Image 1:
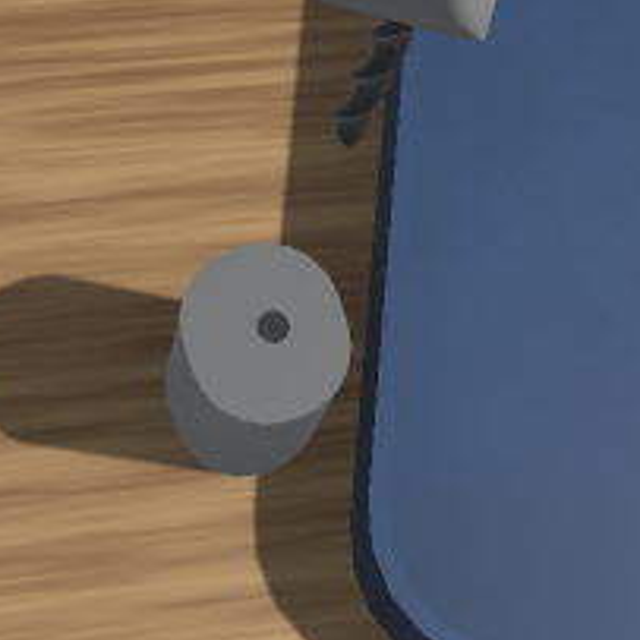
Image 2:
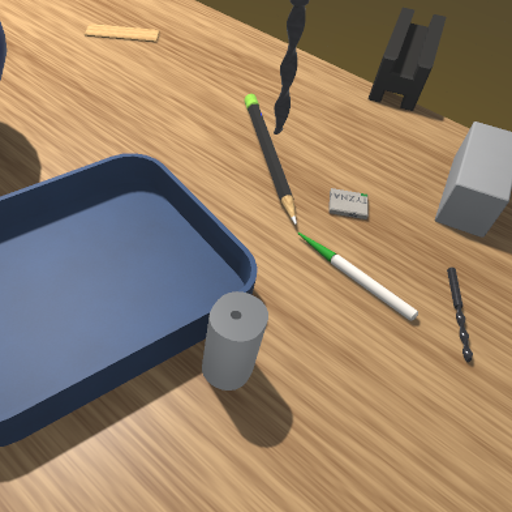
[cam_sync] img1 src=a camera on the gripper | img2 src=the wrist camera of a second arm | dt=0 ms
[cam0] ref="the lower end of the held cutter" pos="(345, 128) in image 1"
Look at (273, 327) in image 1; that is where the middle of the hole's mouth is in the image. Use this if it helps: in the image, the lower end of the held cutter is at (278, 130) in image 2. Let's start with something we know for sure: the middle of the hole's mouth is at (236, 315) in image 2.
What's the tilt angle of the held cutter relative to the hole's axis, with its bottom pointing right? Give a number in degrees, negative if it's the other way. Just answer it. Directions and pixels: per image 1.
-2
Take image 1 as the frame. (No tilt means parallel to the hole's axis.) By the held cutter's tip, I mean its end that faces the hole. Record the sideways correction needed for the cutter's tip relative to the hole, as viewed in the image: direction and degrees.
Right, 2°
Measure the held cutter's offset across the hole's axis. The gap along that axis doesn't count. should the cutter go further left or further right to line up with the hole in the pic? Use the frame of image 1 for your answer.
further right
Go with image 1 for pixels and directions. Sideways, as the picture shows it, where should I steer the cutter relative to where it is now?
Further right
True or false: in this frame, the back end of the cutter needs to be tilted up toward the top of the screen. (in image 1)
False
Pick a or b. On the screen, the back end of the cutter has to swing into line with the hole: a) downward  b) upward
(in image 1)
a
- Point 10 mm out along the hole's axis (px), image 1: (281, 306)
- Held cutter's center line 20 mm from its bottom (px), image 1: (385, 45)
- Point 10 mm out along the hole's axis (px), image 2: (239, 297)
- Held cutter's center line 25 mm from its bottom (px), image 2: (296, 21)
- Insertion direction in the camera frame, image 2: [-0.04, 0.60, 0.80]
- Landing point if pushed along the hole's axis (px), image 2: (237, 316)
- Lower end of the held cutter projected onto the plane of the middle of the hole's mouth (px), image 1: (267, 327)
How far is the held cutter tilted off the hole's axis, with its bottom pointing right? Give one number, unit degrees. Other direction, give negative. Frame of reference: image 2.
3
